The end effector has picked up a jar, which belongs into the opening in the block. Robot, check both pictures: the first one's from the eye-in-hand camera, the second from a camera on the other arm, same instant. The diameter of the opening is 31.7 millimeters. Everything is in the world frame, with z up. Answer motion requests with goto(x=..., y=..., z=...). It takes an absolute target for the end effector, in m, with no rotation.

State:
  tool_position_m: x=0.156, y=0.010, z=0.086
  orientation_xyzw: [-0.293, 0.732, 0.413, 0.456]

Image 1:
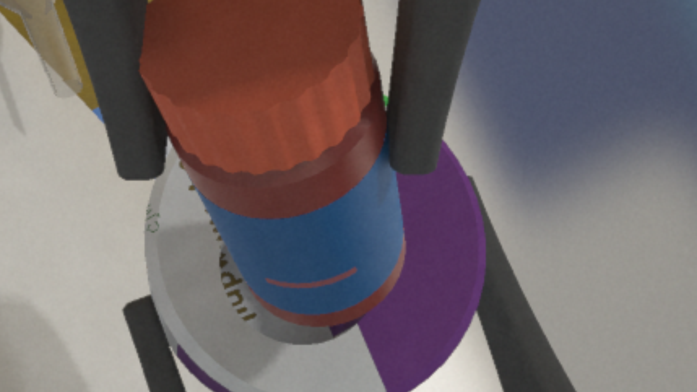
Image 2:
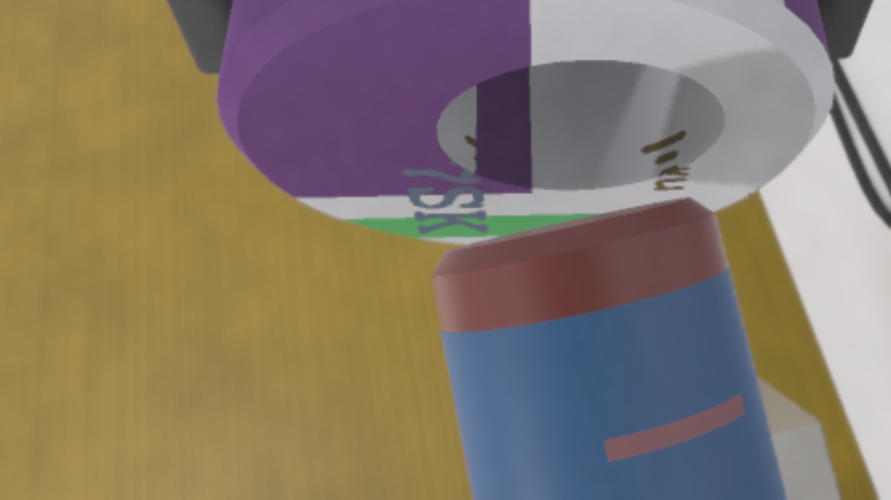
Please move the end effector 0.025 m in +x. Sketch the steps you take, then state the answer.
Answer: Now at x=0.156, y=0.010, z=0.086
Move by x=0.025, y=0.000, z=0.000
x: 0.156 + 0.025 = 0.181
y: 0.010 + 0.000 = 0.010
z: 0.086 + 0.000 = 0.086
Final answer: goto(x=0.181, y=0.010, z=0.086)
